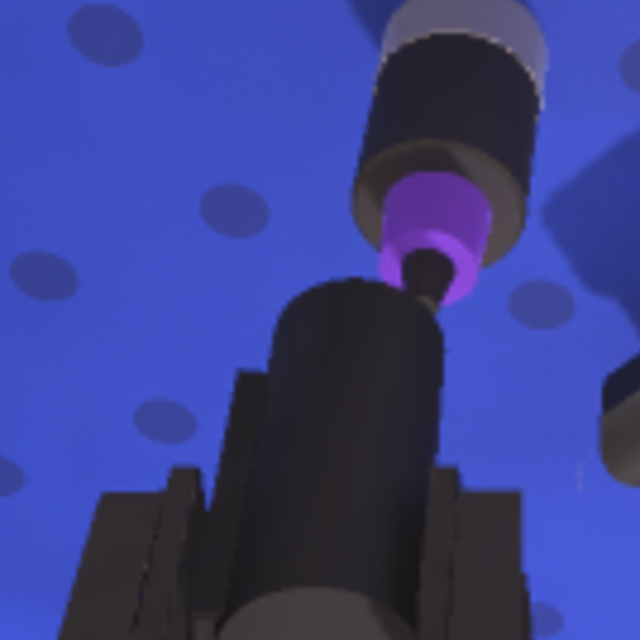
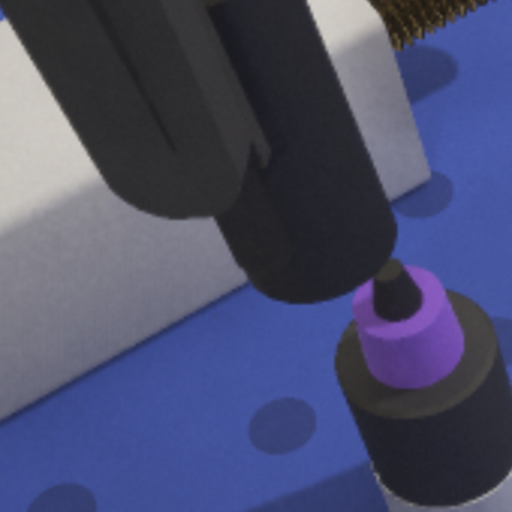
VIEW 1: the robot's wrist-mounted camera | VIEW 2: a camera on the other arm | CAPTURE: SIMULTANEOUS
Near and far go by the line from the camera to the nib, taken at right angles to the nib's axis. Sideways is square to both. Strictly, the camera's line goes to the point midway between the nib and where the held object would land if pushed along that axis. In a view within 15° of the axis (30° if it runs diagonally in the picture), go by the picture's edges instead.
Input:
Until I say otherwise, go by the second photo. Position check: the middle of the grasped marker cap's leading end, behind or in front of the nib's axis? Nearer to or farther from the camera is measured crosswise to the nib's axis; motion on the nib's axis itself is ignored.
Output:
in front
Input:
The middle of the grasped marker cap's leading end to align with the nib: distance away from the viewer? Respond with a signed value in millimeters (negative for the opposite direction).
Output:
+2.4
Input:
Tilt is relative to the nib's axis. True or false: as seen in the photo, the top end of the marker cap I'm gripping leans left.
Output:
True
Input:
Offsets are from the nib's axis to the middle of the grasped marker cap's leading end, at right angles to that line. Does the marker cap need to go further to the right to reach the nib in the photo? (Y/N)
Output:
Y
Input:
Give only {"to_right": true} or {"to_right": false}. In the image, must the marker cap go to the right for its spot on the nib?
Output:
{"to_right": true}
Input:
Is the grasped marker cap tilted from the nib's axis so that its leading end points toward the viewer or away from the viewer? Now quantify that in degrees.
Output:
toward, 5°
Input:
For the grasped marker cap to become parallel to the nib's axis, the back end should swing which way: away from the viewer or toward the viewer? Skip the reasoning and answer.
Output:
toward
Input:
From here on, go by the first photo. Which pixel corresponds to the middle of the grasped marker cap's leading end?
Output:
(359, 343)
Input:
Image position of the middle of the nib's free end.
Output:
(421, 308)
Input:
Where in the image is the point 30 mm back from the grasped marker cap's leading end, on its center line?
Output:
(328, 591)
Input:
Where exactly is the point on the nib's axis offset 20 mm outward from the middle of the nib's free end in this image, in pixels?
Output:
(394, 464)
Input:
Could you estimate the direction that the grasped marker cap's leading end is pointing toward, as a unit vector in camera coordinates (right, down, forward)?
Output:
[-0.03, -0.60, 0.80]
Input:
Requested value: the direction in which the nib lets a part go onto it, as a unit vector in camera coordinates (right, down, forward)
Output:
[0.03, -0.66, 0.75]
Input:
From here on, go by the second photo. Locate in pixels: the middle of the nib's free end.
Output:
(386, 268)
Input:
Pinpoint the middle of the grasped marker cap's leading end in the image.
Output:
(321, 246)
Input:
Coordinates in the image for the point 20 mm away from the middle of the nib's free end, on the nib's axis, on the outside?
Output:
(340, 139)
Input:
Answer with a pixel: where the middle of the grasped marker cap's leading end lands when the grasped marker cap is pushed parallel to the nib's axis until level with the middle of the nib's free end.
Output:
(343, 303)
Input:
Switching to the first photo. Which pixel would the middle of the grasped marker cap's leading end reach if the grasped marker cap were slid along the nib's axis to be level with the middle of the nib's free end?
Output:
(373, 275)
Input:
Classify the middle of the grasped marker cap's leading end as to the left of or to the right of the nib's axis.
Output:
left
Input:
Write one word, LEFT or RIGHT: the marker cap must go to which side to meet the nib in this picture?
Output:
RIGHT
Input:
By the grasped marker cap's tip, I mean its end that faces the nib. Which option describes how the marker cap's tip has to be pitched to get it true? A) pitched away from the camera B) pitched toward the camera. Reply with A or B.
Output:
B
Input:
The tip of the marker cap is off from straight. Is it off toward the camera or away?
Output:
away
